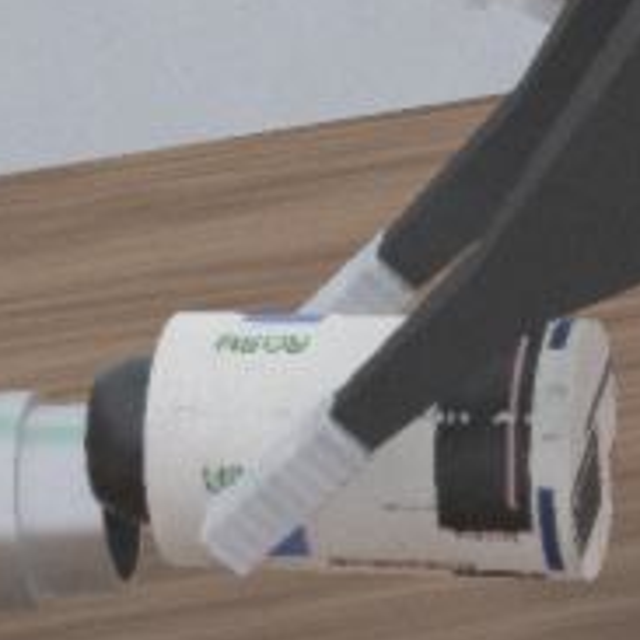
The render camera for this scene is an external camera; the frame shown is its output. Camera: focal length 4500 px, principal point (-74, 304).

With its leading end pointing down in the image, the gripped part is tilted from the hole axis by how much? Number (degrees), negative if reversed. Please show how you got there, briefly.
Leading end at (104, 437)
50 mm back along its center line: (484, 447)
If it were straight, that would be at (487, 421)
The difference has a component of 25.8 px down in the image
At about 7.91 px/mm, that's 25.8 / 7.91 = 3.3 mm
Its tail end leans asin(3.3 / 50) = 4° that way, so its leading end points up in the image
Answer: -4
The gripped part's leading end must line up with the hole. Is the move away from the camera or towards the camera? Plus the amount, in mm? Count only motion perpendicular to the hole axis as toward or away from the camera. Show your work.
Leading end at (104, 437), hole at (122, 497)
Gap along the axis ≈ 0.9 mm
Pushed straight in, it lands at (97, 437)
Its miss has a component of 22.7 px towards the camera
Scale that way ≈ 1.76 px/mm
Offset = 22.7 / 1.76 = 12.9 mm
Answer: away, 12.9 mm
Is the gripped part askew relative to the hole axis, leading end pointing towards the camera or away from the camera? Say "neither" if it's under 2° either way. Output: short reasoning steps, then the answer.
If it were straight, the gripped part would be seen about 77° from end-on
It's seen about 74° from end-on
Its tail end leans 77 - 74 = 3° towards the camera, so its leading end points away from the camera
Answer: away
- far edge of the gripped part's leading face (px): (122, 437)
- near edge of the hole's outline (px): (103, 499)
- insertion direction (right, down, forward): [-0.96, 0.05, 0.27]
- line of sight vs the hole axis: 77°
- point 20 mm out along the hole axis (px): (270, 492)
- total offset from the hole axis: 15.1 mm
